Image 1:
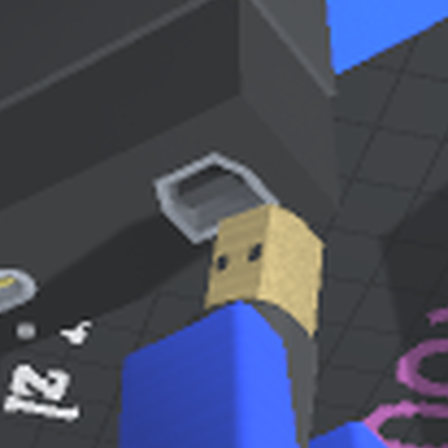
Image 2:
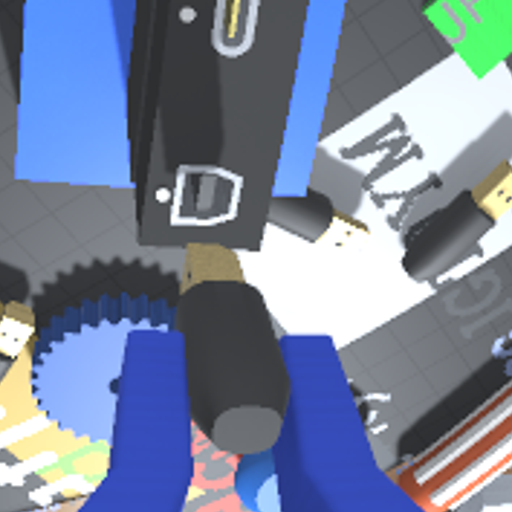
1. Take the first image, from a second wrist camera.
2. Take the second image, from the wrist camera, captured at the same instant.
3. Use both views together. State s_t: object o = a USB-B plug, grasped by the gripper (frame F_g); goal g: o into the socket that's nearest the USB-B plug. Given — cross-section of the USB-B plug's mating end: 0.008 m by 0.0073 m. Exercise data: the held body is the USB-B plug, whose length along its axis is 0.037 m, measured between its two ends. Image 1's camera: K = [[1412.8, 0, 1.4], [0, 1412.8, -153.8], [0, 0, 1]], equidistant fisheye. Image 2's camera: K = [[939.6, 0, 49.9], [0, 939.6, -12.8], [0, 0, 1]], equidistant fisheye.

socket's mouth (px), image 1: [211, 196]
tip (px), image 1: [266, 232]
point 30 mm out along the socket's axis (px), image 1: [205, 441]
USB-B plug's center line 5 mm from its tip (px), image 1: [260, 274]
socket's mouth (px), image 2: [206, 196]
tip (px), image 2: [209, 267]
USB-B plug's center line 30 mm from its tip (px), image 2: [238, 394]
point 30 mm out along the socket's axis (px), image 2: [231, 332]
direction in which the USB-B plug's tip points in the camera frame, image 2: [0.04, -0.22, 0.98]
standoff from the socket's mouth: 8.8 mm
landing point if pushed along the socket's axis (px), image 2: [203, 232]
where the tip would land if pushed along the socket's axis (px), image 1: [264, 167]
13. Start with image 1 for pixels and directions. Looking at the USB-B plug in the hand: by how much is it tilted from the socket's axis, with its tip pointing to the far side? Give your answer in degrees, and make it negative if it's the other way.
-5
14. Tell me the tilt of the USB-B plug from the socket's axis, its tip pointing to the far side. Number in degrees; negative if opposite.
-5
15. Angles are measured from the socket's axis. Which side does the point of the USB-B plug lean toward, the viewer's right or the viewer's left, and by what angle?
The viewer's right, 7°
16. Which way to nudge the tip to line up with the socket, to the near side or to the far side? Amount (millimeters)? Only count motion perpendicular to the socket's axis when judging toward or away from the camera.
far side, 3.8 mm
